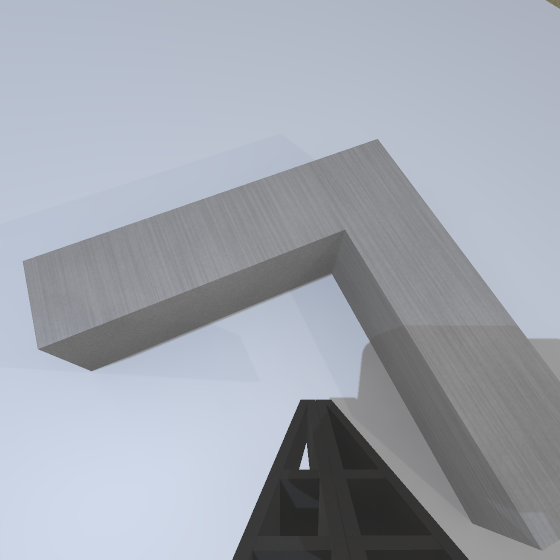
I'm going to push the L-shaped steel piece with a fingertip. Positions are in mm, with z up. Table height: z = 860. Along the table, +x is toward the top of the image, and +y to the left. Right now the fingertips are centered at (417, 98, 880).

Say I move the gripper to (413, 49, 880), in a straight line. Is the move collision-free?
No

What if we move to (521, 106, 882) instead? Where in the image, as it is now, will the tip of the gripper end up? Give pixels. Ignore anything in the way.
(280, 118)
